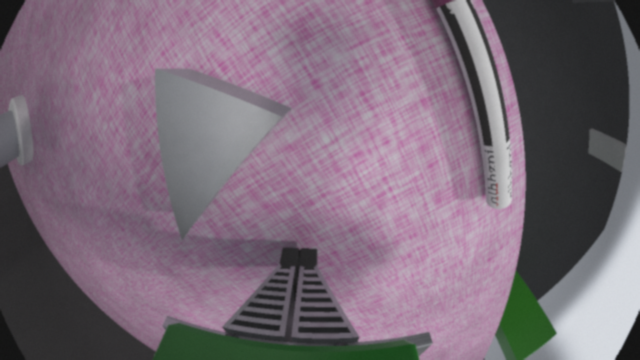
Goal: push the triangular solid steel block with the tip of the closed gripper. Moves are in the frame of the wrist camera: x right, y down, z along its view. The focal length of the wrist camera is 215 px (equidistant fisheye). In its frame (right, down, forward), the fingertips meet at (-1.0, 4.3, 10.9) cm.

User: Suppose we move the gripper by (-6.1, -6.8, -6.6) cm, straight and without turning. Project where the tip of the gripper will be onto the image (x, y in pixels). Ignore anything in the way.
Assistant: (104, 104)

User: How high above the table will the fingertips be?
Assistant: 3.7 cm

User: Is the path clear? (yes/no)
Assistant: no

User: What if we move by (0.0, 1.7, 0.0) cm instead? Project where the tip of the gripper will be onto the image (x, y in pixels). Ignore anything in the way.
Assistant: (301, 287)

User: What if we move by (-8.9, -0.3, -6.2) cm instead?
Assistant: (89, 272)

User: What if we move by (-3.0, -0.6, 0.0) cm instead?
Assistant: (247, 247)

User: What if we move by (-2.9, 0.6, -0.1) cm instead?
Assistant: (249, 268)
